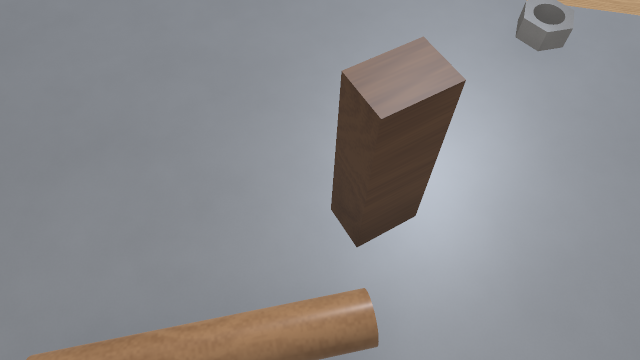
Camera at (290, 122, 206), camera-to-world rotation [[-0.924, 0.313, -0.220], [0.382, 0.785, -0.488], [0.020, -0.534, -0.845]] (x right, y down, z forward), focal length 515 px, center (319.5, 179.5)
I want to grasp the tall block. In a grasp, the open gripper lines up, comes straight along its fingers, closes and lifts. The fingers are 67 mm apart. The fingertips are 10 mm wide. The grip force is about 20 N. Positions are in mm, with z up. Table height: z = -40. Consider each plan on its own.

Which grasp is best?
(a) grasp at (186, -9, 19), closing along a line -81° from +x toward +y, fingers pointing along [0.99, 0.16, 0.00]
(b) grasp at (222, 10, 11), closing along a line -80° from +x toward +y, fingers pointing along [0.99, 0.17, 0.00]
(b)
